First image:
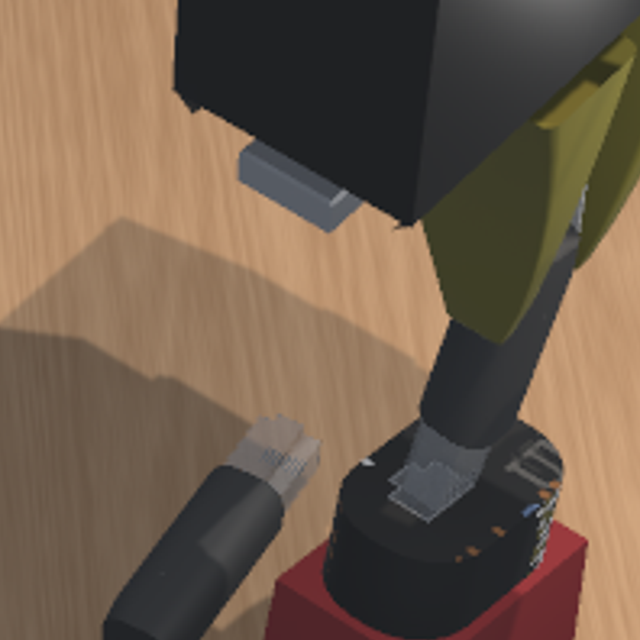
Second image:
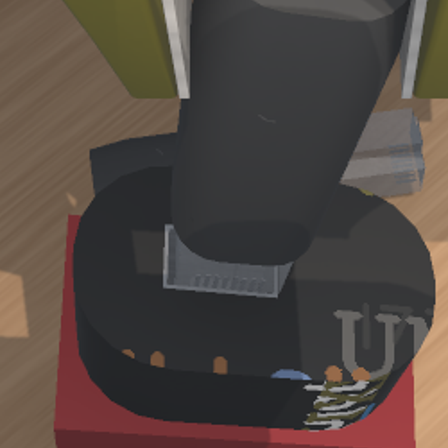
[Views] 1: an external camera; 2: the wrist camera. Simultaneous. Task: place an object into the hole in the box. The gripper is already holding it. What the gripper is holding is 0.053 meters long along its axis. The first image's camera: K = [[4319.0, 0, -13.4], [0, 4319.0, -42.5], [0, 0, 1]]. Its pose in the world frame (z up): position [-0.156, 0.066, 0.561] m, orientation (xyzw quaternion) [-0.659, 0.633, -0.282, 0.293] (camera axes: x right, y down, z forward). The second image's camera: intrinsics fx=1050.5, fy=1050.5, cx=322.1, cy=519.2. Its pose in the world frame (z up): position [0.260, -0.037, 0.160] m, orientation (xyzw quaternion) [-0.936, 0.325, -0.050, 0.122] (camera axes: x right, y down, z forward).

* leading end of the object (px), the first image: (439, 484)
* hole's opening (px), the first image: (431, 490)
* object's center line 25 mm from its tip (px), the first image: (483, 369)
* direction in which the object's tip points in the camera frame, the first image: [-0.20, 0.77, 0.60]
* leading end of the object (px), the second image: (228, 262)
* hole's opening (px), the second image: (221, 261)
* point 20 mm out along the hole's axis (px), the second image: (243, 158)
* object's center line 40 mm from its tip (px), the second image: (285, 55)
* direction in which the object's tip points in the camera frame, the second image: [-0.19, 0.15, 0.97]
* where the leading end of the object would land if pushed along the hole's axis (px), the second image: (226, 268)
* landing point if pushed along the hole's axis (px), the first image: (438, 491)
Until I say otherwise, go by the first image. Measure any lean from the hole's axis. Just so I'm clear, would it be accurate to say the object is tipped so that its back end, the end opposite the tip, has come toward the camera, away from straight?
Yes
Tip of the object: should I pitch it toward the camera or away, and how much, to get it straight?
Toward, 3°
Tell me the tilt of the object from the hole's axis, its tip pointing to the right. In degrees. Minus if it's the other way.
-6
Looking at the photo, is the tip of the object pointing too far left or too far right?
It's pointing too far left.
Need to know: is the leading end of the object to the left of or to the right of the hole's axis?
right
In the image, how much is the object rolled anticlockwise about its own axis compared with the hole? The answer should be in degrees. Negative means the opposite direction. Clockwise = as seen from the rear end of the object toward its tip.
1
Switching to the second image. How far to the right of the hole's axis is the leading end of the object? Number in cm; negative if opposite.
0.1
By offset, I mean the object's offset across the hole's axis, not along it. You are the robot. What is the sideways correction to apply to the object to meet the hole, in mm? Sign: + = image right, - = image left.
-1 mm
